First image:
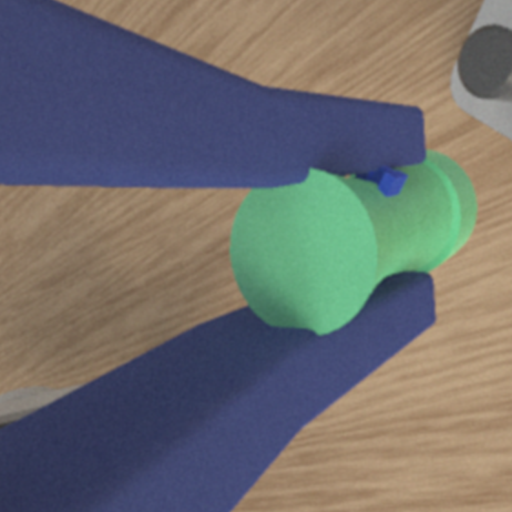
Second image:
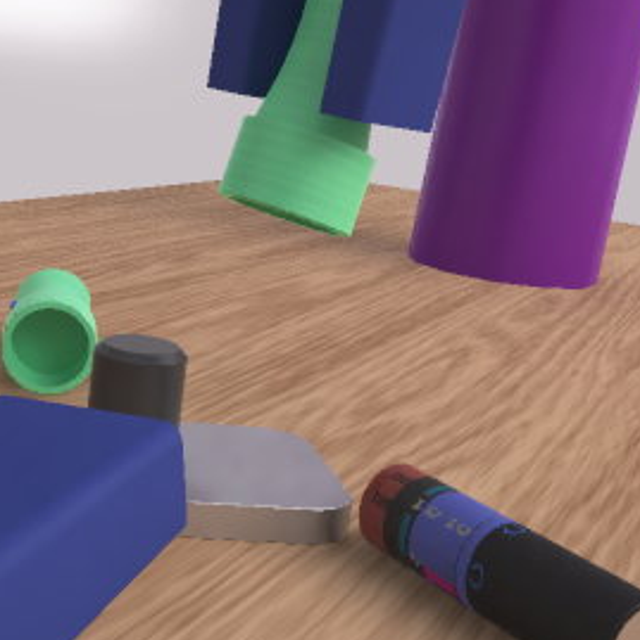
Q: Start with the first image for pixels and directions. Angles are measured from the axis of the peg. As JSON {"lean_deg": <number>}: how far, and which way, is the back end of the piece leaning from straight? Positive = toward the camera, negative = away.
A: {"lean_deg": 16}
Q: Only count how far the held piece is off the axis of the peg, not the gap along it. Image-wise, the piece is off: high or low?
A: Low
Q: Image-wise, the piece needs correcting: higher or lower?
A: Higher
